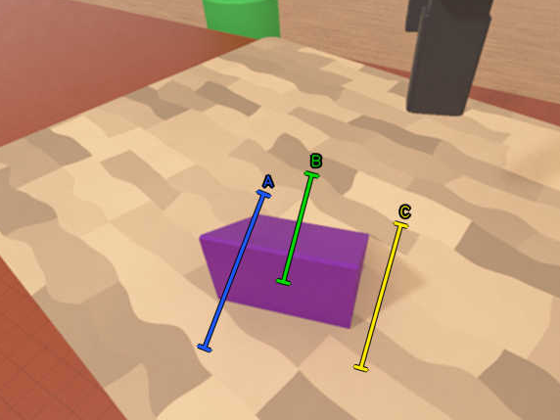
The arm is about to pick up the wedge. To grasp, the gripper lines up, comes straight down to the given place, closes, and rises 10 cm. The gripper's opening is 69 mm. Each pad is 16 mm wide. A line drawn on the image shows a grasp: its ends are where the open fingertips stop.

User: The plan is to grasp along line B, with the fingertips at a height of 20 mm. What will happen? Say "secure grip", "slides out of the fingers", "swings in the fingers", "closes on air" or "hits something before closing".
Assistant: hits something before closing
